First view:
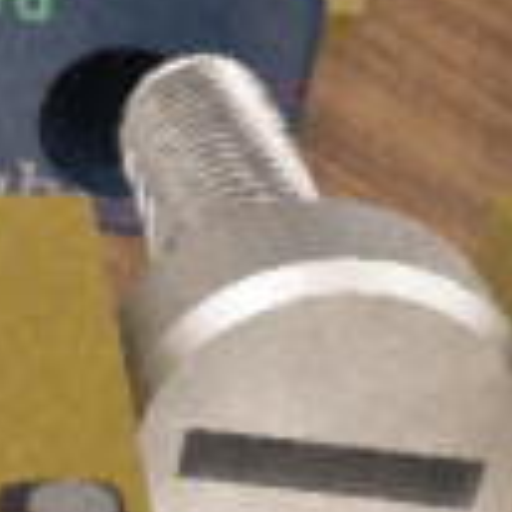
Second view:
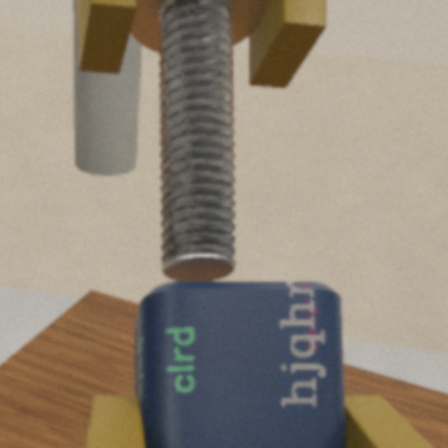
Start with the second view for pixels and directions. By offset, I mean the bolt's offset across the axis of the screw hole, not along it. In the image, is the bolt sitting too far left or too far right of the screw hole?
Left

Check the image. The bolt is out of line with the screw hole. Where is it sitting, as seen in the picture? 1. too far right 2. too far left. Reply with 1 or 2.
2

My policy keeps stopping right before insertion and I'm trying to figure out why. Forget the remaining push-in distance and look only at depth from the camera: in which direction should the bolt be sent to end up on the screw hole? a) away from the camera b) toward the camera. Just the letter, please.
a
